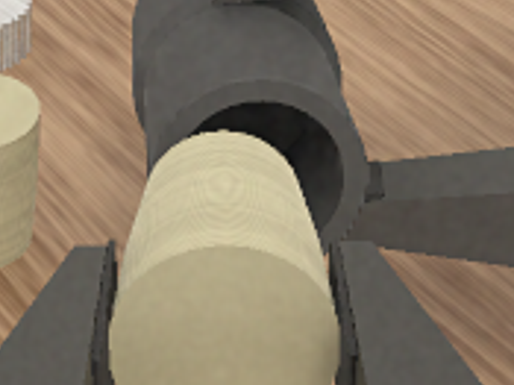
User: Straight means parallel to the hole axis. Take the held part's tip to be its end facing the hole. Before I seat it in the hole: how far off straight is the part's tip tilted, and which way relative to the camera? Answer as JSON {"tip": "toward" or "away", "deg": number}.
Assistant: {"tip": "toward", "deg": 2}

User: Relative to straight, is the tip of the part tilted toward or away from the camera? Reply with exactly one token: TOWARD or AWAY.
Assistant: TOWARD

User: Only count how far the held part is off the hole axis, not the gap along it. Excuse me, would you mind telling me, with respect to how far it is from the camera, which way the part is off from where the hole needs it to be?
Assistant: Too near the camera

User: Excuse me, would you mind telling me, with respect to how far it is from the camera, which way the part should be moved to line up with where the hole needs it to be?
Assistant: Farther from the camera

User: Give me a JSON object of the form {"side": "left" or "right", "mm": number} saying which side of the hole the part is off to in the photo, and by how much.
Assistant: {"side": "left", "mm": 5.2}

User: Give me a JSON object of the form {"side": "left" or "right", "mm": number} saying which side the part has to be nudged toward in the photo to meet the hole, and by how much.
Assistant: {"side": "right", "mm": 5.2}

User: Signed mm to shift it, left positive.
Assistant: -5.2 mm

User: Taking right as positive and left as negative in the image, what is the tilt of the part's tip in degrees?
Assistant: 4°
